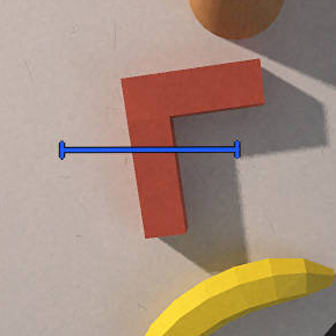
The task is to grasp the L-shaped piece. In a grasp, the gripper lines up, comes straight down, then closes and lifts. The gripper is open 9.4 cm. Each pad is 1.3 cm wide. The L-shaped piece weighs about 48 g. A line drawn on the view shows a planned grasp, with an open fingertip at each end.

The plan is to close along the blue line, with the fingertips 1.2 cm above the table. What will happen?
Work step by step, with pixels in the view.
Open fingertips: (61, 150) and (237, 149)
Way in: clear.
The fingers overlap it by 0.6 cm from their tips.
Width at the pads: 2.2 cm
Once gripped, the pads press on it about 5° from head-on.
Weight: about 48 g
Center of mass: (177, 132), 1.5 cm horizontally from the middle of where it's gripped
The pads can hold that.
Answer: It's held firmly, and lifts cleanly.
